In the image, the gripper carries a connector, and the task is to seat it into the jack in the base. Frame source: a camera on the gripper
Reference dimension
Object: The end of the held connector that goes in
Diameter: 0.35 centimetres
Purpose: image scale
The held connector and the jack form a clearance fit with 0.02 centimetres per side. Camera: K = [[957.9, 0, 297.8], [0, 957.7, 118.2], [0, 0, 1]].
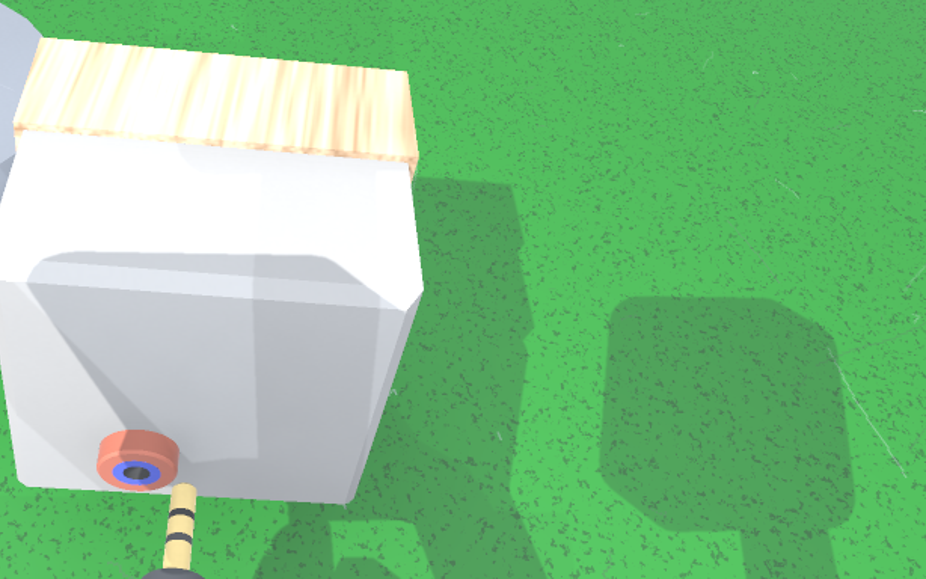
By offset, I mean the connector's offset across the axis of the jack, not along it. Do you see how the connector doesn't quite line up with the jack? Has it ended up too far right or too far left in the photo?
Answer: It's ended up too far right.

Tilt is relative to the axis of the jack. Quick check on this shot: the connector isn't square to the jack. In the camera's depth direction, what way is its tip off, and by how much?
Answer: Away from the camera, 6°

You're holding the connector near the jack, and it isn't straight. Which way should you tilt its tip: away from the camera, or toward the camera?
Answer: toward
